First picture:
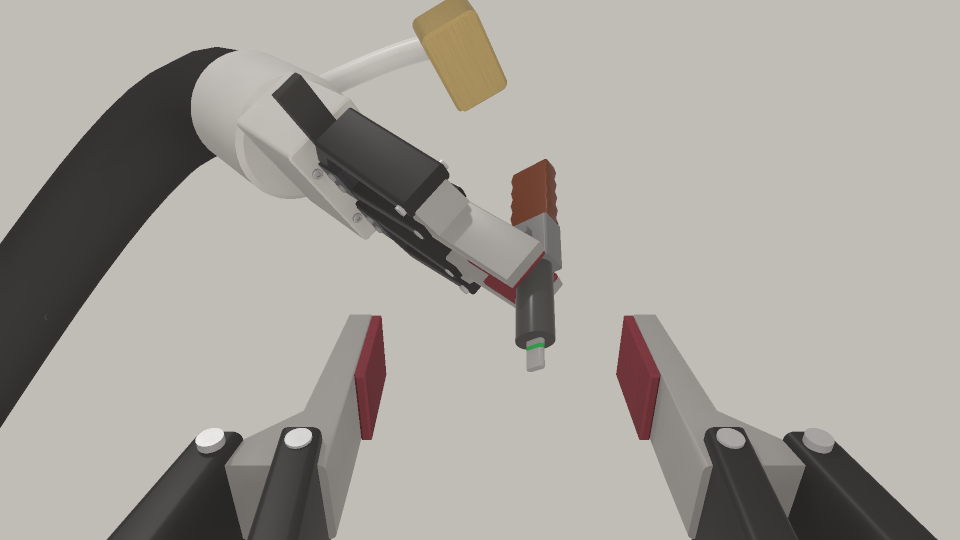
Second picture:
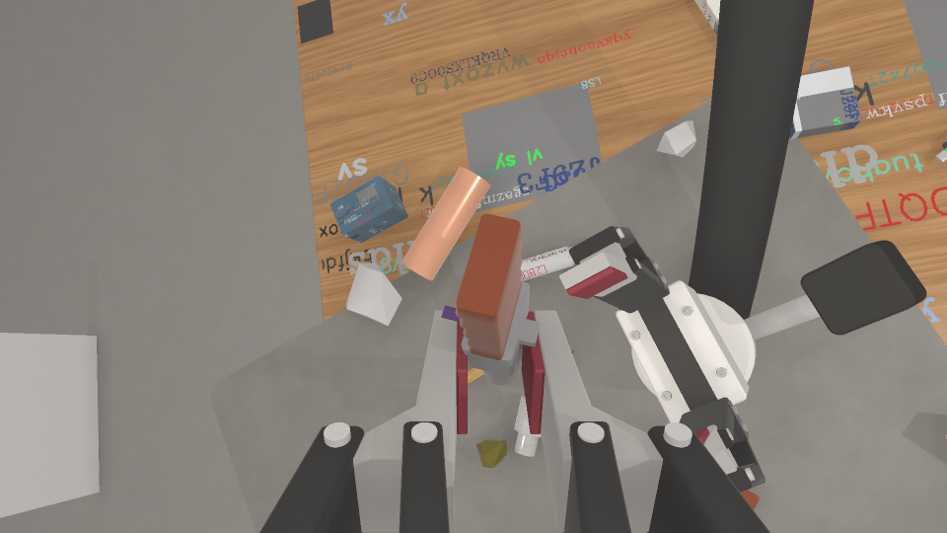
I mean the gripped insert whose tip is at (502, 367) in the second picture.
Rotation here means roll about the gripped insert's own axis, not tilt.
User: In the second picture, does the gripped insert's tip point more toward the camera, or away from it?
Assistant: away

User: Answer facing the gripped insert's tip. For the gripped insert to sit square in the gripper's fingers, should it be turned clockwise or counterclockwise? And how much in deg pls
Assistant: clockwise, 16°
